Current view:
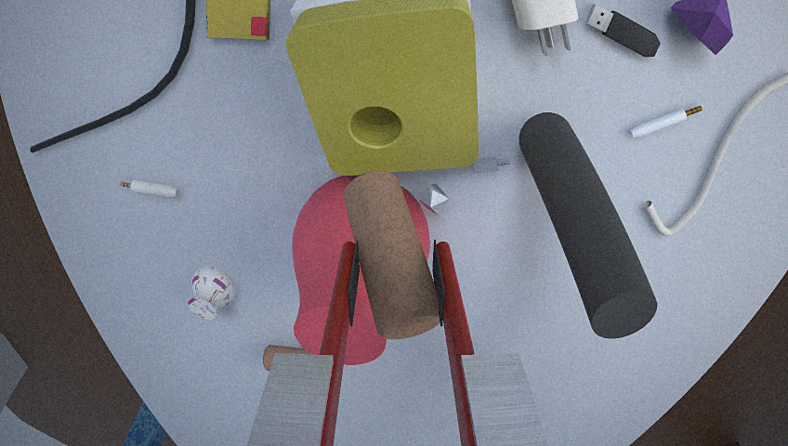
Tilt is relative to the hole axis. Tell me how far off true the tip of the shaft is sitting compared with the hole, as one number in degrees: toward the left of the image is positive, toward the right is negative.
18°

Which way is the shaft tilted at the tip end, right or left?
Left

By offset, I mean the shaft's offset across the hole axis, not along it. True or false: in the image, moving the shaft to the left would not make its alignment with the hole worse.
True

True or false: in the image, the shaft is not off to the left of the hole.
True
